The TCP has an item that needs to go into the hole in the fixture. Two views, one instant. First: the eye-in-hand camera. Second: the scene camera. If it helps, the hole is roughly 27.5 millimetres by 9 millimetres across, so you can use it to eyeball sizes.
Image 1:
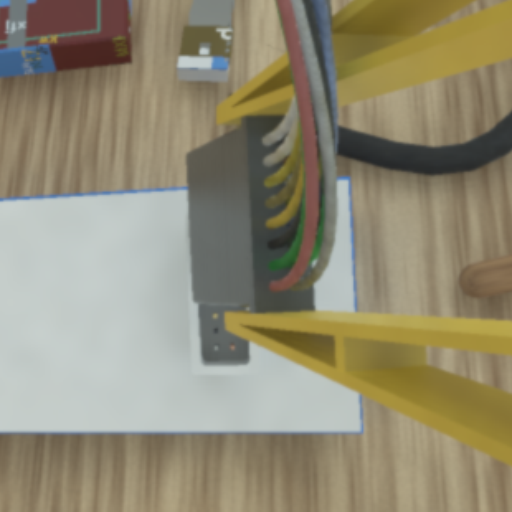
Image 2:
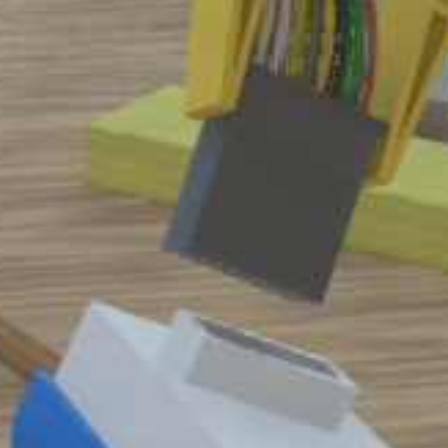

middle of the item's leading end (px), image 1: (211, 226)
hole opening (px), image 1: (222, 291)
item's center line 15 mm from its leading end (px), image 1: (242, 220)
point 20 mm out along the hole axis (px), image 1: (221, 291)
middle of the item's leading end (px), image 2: (241, 277)
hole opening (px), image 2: (269, 349)
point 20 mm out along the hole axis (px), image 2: (327, 236)
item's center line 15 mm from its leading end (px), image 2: (272, 185)
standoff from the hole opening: 9.6 mm
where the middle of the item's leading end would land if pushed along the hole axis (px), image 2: (214, 331)
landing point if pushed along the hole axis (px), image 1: (212, 230)
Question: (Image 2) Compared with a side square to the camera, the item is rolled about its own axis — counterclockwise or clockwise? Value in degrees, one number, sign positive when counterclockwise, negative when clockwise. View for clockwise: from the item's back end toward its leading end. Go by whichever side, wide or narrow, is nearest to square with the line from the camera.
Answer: 31
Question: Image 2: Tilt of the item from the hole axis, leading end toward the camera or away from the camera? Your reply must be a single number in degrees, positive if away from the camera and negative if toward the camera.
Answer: -18
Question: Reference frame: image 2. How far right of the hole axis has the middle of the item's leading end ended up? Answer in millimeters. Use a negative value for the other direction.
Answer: -9.2
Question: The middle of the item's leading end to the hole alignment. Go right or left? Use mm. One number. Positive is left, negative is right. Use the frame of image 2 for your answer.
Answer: -9.2
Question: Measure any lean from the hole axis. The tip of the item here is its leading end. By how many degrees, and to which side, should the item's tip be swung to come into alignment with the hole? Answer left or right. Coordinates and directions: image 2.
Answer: 9 degrees, left
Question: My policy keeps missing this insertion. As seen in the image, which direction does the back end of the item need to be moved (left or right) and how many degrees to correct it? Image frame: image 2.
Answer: Right, 9 degrees
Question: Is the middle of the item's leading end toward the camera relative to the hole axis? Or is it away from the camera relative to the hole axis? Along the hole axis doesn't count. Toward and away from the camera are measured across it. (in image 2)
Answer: toward
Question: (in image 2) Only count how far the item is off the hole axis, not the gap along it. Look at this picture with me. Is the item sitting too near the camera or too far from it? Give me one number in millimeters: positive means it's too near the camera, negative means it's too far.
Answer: +7.1 mm
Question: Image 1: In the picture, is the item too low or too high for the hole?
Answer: It's too high in the picture.
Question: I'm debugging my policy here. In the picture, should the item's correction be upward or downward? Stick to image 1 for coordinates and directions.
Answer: Downward
